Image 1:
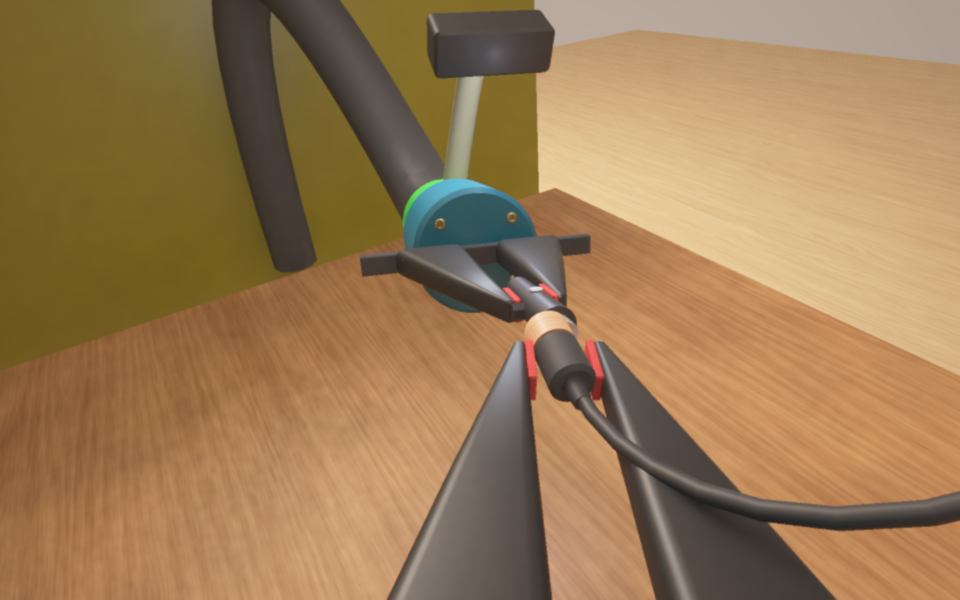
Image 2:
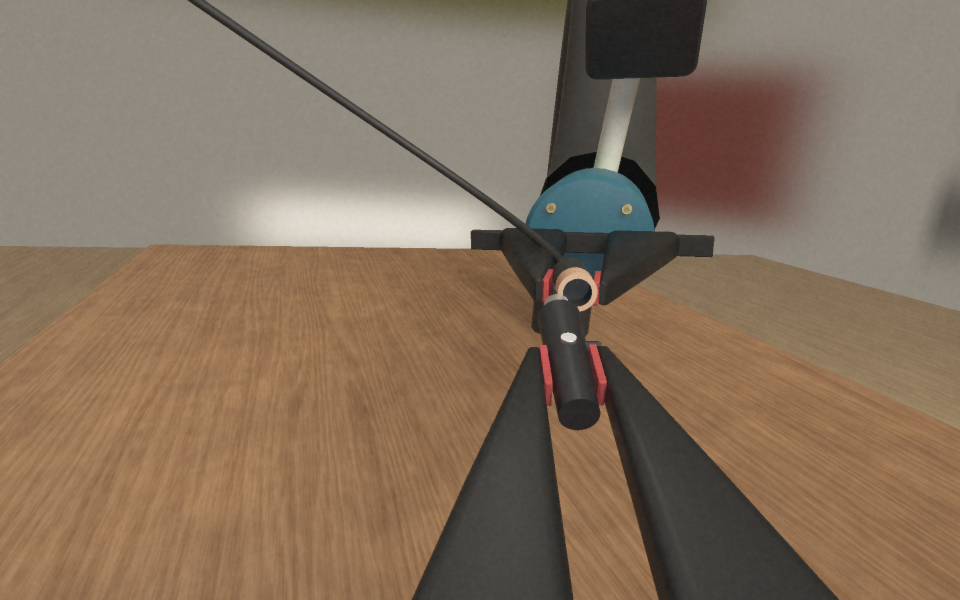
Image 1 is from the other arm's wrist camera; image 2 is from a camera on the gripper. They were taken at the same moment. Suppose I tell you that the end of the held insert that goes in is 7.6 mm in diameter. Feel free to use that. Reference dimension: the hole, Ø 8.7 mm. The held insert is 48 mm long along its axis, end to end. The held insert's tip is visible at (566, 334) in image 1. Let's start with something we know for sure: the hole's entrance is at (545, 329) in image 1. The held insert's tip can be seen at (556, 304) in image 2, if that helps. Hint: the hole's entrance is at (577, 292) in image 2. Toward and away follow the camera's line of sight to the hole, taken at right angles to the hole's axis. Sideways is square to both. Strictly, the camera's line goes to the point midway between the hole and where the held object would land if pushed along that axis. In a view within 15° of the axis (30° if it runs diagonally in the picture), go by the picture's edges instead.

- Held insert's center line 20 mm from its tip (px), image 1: (543, 313)
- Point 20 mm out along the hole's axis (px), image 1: (526, 292)
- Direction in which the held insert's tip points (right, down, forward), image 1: [0.22, 0.29, -0.93]
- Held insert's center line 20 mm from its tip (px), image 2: (564, 343)
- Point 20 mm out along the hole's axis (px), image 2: (586, 312)
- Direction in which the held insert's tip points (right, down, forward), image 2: [0.00, -0.52, 0.85]
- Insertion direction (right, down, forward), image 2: [0.04, -0.29, 0.96]
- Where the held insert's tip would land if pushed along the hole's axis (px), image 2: (555, 303)
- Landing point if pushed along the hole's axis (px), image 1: (567, 337)
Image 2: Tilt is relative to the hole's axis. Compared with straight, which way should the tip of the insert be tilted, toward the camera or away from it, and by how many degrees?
Away from the camera, 15°
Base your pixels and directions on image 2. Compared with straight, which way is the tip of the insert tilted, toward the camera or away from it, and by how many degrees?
Toward the camera, 15°
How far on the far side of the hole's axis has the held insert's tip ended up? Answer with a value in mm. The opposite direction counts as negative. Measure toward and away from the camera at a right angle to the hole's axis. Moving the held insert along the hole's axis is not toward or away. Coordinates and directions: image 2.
1
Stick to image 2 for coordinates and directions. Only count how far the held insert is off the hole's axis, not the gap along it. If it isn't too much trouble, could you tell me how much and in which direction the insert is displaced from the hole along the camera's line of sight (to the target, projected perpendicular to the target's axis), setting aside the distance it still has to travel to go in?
1 mm away from the camera
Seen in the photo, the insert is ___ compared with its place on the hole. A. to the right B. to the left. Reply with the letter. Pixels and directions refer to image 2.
B
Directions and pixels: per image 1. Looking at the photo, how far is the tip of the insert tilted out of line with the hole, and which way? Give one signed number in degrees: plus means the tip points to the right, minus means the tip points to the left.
8°
